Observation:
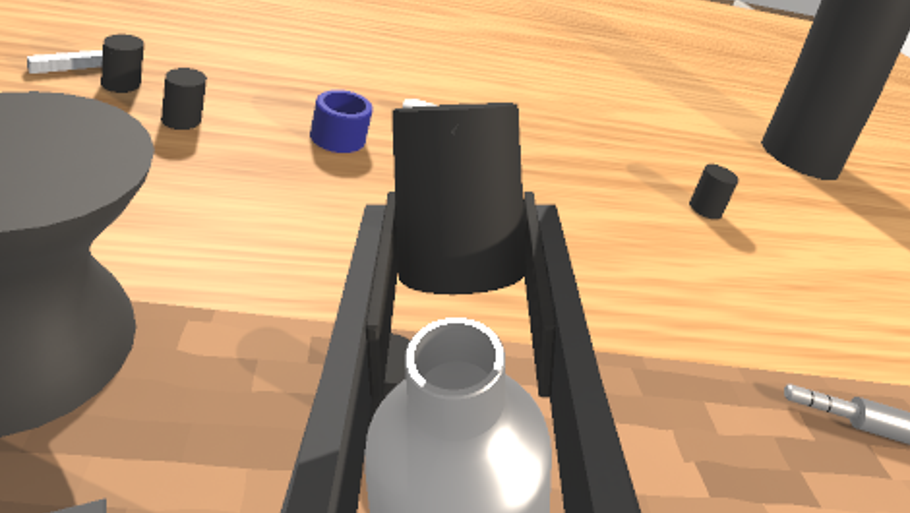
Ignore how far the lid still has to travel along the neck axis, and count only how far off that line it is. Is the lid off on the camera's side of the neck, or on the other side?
the other side

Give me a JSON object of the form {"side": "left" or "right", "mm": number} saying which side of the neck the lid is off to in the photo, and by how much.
{"side": "right", "mm": 1.7}

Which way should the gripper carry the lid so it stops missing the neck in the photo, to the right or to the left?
It should carry it to the left.

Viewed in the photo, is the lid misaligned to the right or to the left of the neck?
Right

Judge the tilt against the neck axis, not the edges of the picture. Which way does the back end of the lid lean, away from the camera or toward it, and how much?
Away from the camera, 26 degrees.

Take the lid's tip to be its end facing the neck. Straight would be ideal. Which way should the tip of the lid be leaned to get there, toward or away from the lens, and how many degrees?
Away from the lens, 26°

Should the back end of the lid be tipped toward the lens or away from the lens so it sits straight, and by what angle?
Toward the lens, 26°
